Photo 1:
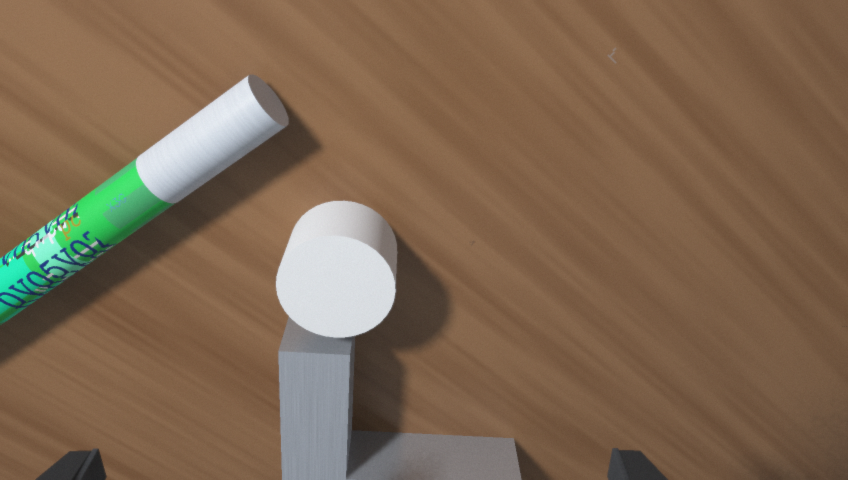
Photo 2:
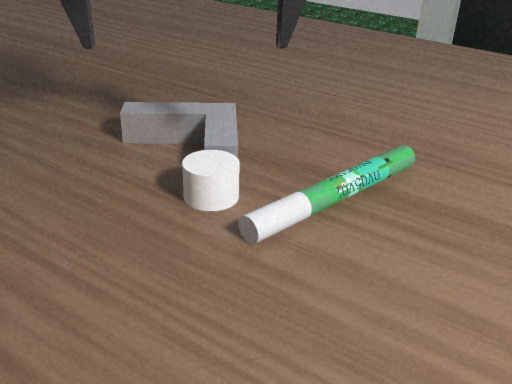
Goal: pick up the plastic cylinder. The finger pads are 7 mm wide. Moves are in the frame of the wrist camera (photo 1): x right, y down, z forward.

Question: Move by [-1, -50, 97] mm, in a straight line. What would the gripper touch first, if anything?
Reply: The table

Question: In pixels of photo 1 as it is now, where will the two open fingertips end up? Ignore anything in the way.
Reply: [241, 212] and [523, 213]
